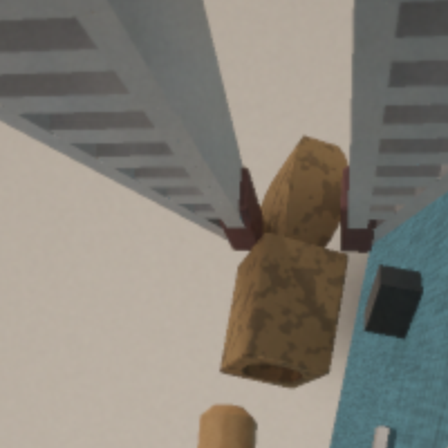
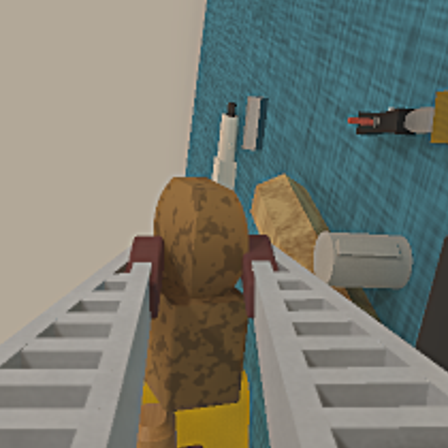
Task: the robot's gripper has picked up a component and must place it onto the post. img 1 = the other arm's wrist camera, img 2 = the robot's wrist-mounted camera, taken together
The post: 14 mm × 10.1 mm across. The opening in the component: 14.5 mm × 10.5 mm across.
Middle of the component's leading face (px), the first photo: (271, 373)
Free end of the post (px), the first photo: (230, 409)
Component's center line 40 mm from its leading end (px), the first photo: (306, 165)
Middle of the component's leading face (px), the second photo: (185, 383)
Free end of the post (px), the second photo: (151, 414)
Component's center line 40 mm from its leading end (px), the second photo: (202, 191)
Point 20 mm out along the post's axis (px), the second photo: (148, 324)
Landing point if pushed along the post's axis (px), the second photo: (185, 415)
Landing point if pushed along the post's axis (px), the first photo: (268, 411)

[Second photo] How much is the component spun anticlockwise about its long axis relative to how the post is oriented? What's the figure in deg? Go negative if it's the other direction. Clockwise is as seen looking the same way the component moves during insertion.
23

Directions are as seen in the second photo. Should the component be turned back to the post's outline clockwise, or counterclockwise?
clockwise

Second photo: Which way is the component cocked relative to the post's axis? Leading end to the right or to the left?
Left

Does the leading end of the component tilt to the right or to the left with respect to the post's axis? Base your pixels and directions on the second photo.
Left

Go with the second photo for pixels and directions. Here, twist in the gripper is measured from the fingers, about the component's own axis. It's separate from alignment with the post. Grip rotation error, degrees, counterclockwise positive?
+23°

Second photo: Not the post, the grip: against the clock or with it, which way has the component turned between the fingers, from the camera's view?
against

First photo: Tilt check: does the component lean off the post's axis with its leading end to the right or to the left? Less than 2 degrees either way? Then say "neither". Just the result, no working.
Left

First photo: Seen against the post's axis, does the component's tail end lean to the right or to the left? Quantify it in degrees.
Right, 5 degrees

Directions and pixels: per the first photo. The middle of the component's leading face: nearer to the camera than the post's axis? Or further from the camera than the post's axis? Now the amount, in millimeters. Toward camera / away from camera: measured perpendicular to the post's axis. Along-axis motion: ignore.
Nearer, 1.2 mm

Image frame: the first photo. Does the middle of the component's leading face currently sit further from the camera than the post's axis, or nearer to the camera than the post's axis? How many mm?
Nearer, 1.2 mm
